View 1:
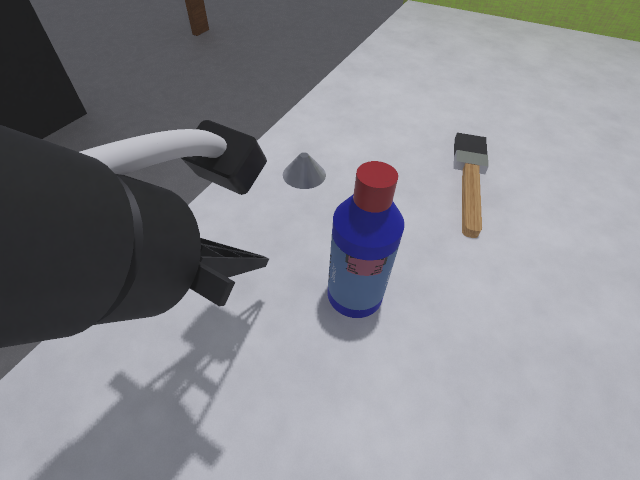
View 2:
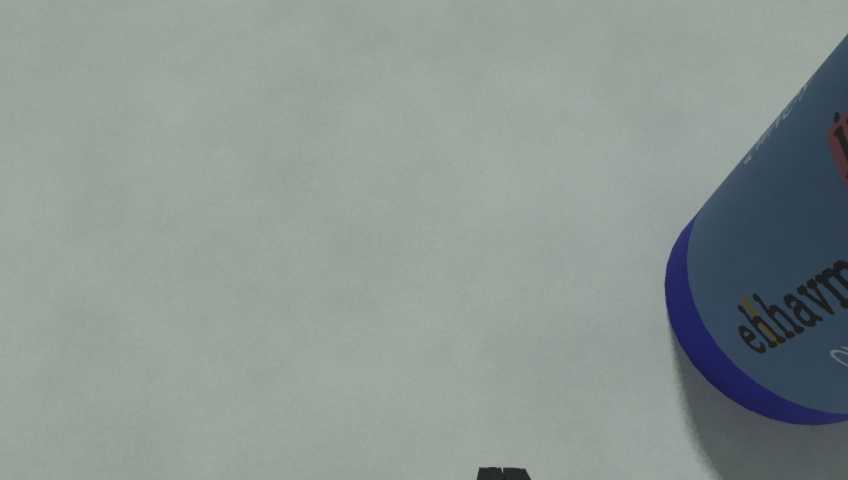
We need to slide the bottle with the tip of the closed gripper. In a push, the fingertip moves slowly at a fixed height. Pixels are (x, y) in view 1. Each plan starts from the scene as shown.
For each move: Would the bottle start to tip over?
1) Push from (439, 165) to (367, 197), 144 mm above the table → Yes
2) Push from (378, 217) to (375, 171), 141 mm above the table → Yes
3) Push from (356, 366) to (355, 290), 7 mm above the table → No
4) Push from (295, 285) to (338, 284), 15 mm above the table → No
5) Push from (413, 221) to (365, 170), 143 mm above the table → Yes
